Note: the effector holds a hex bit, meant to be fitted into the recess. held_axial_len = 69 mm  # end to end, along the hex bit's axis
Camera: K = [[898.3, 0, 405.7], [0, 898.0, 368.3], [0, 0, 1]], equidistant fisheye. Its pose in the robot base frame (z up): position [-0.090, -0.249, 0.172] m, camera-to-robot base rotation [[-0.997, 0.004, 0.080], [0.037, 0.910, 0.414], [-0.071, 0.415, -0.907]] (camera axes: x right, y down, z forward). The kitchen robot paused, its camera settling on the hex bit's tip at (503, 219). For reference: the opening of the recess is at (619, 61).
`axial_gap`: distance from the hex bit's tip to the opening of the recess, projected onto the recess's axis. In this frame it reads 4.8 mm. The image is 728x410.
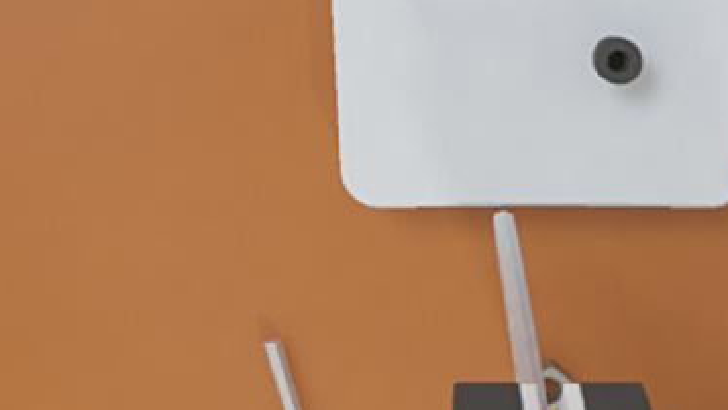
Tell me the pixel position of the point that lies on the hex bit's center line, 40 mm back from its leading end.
(527, 368)
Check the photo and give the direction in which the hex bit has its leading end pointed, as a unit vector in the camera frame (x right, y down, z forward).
[0.00, -0.65, 0.76]
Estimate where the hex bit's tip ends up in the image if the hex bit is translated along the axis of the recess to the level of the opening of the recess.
(502, 212)
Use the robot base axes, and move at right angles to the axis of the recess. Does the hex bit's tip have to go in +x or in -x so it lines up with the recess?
-x
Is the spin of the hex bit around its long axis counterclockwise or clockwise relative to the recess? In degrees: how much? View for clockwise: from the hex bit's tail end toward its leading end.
Clockwise, 2.7°
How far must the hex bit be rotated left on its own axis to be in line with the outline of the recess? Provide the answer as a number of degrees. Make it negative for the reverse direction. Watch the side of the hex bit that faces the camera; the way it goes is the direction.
2.7
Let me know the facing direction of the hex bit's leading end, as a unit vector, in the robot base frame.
[0.06, -0.28, -0.96]
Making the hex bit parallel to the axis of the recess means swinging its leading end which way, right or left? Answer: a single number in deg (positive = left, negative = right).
-3.9
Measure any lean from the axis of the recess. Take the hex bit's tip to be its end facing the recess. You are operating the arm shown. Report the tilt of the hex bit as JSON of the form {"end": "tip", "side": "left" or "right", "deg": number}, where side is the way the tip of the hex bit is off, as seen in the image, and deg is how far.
{"end": "tip", "side": "left", "deg": 3.9}
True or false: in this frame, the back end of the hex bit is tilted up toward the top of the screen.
False
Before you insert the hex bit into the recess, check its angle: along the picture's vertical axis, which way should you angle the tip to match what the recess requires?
Down
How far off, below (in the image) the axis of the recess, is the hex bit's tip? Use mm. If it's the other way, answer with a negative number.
28.0
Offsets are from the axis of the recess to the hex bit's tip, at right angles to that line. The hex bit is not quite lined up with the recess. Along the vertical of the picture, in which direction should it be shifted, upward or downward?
Upward
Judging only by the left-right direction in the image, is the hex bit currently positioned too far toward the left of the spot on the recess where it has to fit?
Yes
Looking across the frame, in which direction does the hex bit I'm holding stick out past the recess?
To the left.
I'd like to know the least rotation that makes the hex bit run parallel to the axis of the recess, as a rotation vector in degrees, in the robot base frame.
[16, 3, 0]
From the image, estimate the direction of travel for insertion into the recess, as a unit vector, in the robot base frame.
[0.00, 0.00, -1.00]
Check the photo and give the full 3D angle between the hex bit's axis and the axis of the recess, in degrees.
16.3°
